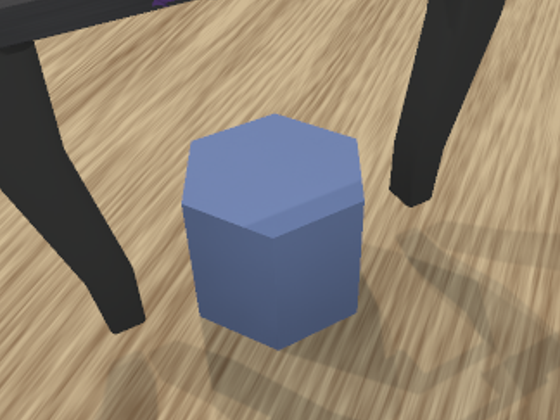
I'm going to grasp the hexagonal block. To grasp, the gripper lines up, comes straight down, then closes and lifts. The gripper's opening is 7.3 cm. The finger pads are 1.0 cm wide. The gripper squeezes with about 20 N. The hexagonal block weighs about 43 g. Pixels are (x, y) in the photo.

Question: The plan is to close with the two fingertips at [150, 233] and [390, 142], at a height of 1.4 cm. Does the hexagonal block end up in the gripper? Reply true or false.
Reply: false
